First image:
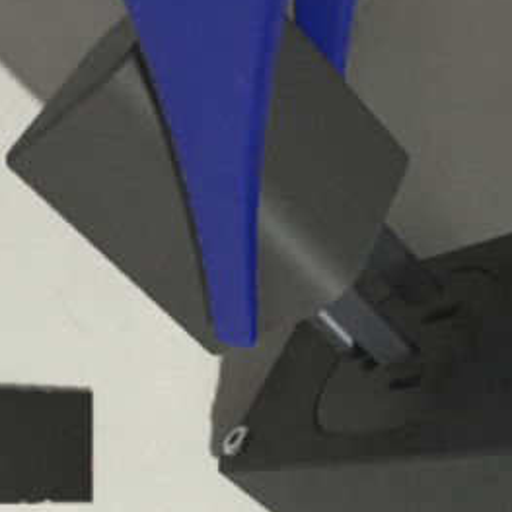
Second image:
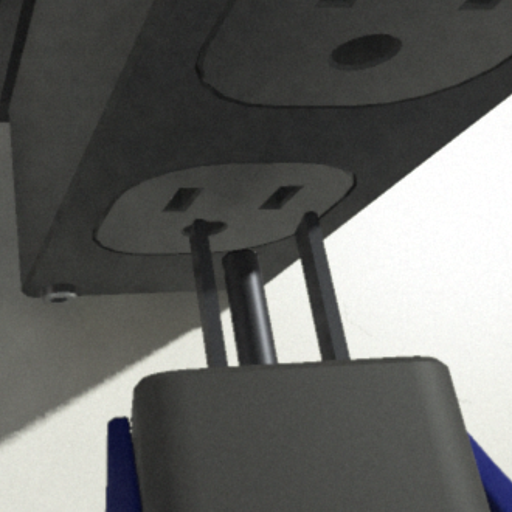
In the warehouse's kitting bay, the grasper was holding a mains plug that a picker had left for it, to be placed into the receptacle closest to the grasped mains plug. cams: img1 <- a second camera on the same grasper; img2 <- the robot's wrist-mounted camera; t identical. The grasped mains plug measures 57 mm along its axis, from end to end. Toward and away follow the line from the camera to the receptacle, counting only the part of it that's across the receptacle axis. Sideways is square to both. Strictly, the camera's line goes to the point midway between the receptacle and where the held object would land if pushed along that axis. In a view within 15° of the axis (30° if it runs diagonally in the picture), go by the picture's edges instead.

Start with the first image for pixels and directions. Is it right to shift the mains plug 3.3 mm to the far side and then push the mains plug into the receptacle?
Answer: Not yet. Swing the mains plug's rear end 3° toward the bottom of the picture, pivoting on its tip. Turn it 13° clockwise, as seen from its rear end. Then make that move, and push it straight in.
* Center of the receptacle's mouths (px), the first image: (400, 350)
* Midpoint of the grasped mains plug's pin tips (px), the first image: (389, 339)
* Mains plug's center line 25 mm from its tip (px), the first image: (275, 221)
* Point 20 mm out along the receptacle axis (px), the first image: (309, 266)
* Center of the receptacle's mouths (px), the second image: (218, 213)
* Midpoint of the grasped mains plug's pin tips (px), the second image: (245, 238)
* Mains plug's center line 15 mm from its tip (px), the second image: (267, 365)
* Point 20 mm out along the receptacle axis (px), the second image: (250, 377)
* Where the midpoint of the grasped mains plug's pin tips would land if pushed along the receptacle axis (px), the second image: (238, 205)
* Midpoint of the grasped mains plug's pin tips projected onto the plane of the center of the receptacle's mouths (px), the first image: (408, 356)
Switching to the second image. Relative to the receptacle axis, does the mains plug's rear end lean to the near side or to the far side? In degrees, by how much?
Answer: 2° to the near side
